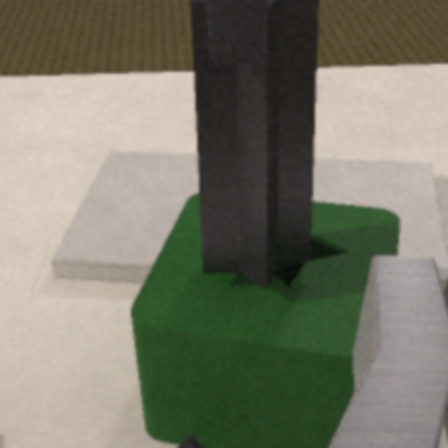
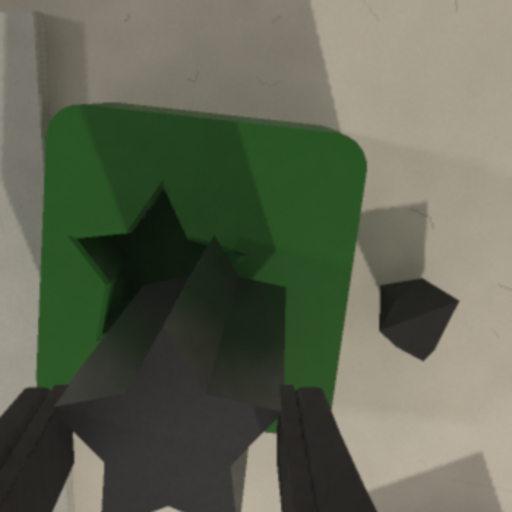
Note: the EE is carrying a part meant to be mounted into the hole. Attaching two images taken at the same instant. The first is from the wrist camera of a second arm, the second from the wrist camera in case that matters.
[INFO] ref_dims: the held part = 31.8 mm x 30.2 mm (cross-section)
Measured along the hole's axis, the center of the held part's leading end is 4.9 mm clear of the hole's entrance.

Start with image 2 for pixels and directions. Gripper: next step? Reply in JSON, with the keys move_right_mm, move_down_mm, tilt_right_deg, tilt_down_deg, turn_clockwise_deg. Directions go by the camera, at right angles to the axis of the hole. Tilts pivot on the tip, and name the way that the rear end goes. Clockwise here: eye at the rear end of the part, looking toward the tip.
{"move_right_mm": -13.5, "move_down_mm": -6.8, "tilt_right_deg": 3, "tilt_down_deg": 0, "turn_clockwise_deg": 6}
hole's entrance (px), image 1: (280, 244)
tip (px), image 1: (253, 256)
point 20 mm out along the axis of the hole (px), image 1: (280, 189)
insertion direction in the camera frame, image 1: [0.04, 0.86, 0.50]
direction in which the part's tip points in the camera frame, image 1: [0.03, 0.88, 0.46]
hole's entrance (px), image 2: (156, 274)
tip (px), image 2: (214, 308)
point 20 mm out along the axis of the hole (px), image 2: (145, 294)
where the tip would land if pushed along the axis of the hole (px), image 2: (215, 303)
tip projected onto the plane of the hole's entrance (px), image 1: (254, 269)
